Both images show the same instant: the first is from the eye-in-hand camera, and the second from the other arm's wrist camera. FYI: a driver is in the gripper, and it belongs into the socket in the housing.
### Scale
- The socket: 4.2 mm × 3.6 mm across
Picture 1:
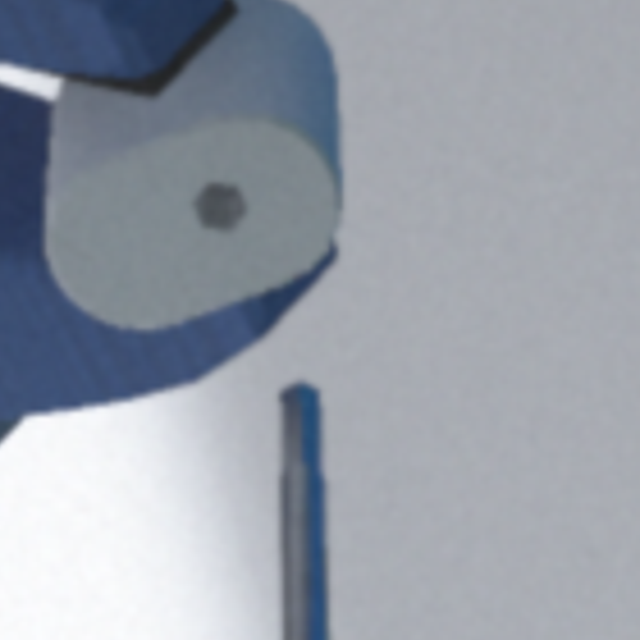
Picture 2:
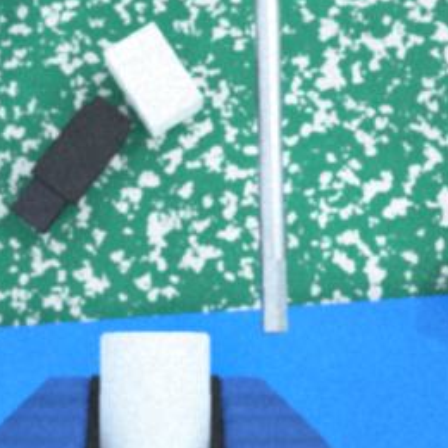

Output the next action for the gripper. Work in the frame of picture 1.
Roll the driver 20.9° anticlockwise, as seen from its tail end. Move the driver 6.0 mm to the left and 16.1 mm toward the viewer. Then guide it straight in.
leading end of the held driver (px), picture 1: (300, 398)
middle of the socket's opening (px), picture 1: (220, 206)
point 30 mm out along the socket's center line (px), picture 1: (217, 479)
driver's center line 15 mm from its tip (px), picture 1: (302, 527)
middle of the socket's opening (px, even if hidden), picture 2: (149, 334)
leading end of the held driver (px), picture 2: (274, 333)
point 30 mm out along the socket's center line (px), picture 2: (149, 124)
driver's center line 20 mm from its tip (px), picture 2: (271, 190)
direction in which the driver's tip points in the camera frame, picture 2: [-0.01, 0.98, -0.20]
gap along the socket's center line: 0.2 mm
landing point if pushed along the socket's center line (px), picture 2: (274, 334)
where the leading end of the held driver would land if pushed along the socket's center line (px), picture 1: (300, 397)
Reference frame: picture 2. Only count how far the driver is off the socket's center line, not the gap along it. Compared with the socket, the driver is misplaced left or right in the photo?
Right
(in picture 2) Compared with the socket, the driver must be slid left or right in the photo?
Left
